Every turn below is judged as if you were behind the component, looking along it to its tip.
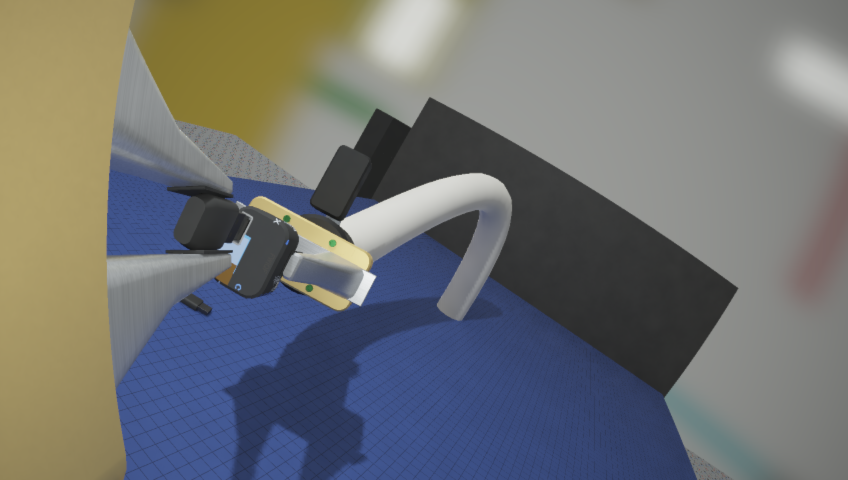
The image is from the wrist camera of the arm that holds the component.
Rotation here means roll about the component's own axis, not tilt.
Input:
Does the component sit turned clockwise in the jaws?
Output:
Yes
